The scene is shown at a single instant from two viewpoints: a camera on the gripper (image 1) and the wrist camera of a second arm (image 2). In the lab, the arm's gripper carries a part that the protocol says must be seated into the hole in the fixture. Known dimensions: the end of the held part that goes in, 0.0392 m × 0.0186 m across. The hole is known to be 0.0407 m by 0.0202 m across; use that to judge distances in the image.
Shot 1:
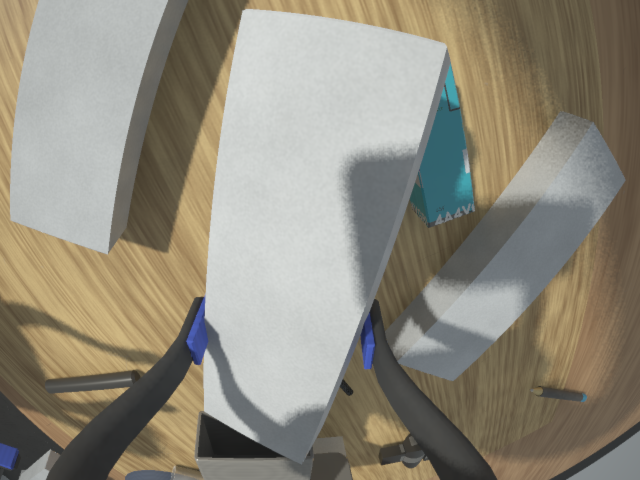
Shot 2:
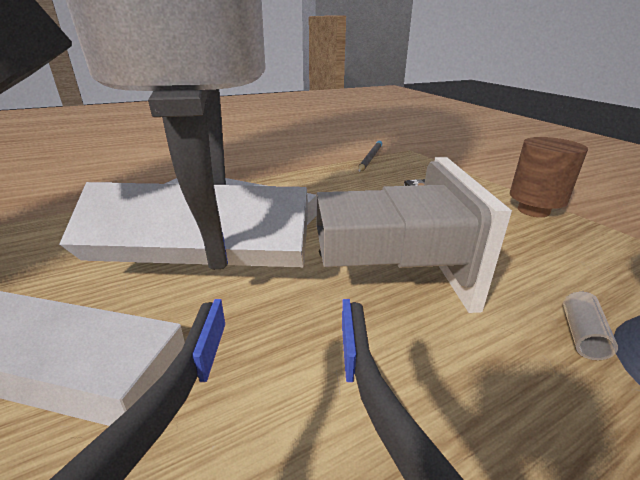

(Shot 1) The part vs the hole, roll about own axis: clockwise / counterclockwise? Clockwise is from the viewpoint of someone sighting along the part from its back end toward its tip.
Clockwise
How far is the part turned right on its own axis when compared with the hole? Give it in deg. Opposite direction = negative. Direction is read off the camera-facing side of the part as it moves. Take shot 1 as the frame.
-30.7
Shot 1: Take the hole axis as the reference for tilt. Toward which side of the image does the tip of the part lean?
Left
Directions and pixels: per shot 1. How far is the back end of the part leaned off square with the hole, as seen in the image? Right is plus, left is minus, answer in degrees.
8.0°
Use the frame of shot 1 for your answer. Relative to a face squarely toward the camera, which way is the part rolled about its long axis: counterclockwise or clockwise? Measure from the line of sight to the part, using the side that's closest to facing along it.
Clockwise
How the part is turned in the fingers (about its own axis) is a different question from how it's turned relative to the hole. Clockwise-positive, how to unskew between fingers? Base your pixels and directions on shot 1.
-22.8°
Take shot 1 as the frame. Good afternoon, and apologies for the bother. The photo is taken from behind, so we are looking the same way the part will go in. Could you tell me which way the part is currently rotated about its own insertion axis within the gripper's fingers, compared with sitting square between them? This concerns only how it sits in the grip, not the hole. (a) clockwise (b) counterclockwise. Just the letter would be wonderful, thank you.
a
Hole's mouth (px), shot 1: [253, 435]
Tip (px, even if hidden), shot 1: [263, 421]
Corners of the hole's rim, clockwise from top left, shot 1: [201, 412], [304, 412], [310, 455], [197, 457]
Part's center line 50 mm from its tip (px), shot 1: [284, 321]
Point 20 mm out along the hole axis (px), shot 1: [249, 405]
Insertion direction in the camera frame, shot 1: [-0.08, 0.88, 0.47]
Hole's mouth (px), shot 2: [319, 227]
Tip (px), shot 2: [305, 226]
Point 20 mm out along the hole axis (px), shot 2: [281, 228]
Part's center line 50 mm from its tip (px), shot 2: [213, 224]
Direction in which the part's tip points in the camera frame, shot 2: [1.00, 0.03, -0.04]
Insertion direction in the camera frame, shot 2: [1.00, -0.04, 0.08]
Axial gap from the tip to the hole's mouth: 7 mm
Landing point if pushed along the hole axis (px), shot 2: [319, 226]
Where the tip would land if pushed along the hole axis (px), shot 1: [264, 431]
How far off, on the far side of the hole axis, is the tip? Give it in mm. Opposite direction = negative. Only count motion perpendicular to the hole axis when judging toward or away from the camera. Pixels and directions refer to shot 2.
4
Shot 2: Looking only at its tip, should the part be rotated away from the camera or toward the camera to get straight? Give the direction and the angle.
Away from the camera, 7.1°
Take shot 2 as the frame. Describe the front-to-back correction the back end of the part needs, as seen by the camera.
Leaning toward the camera
